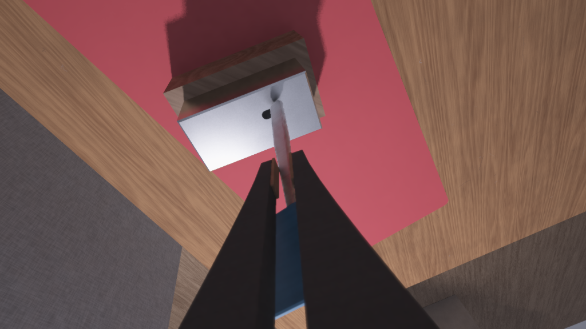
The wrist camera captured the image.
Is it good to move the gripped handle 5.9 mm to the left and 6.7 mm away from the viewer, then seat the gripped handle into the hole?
No. Tilt the gripped handle's tail end 5.2° to the right, pivoting on its leading end. Roll it 20.1° clockwise, as seen from its tail end. Then make that move, and slide it straight in.
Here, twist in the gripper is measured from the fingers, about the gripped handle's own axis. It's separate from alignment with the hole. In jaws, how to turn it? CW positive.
+20.1°
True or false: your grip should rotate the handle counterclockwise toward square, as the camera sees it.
False
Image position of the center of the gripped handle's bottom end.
[276, 103]
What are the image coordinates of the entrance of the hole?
[270, 113]
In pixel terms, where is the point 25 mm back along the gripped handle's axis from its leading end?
[278, 120]
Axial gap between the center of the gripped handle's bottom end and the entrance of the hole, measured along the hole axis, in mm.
2.6 mm
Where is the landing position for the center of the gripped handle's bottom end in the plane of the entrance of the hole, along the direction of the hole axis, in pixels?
[275, 102]
